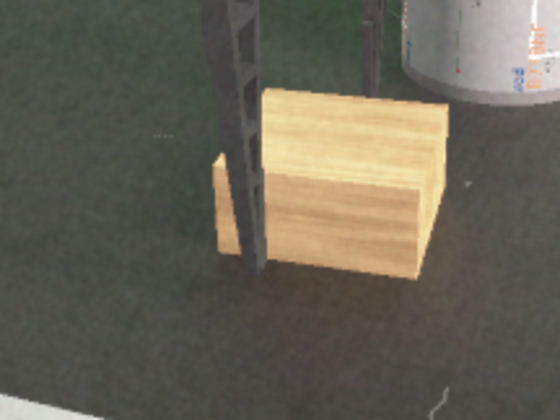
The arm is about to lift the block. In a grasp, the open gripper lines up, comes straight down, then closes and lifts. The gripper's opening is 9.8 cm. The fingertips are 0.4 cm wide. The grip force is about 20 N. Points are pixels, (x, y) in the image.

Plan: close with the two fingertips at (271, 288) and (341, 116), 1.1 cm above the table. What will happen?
It's held firmly, and lifts cleanly.
